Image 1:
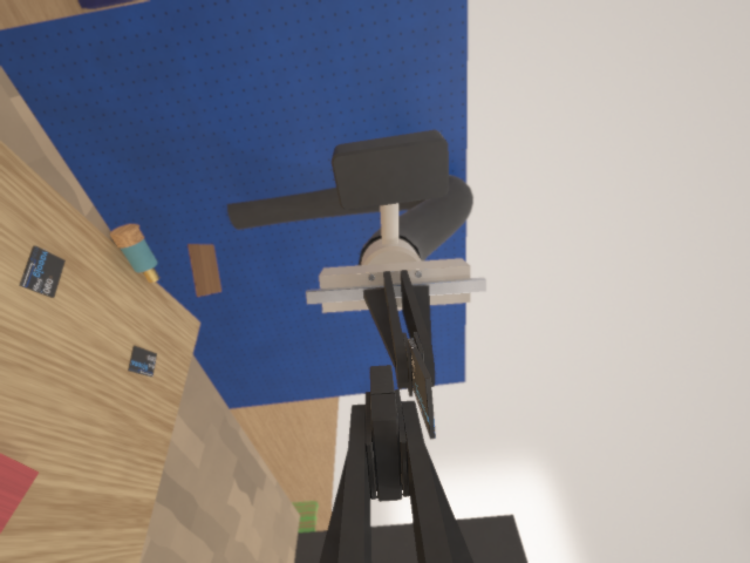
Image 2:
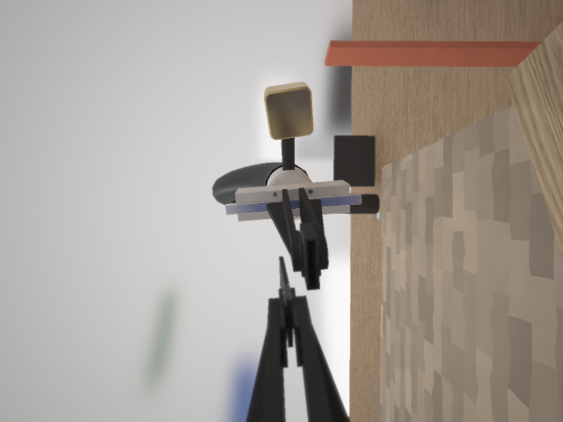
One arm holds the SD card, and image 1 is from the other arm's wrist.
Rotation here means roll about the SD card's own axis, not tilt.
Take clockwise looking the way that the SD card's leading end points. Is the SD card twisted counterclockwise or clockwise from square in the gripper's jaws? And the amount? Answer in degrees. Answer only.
2.6° clockwise
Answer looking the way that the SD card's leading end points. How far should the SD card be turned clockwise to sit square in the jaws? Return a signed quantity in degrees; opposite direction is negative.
-2.6
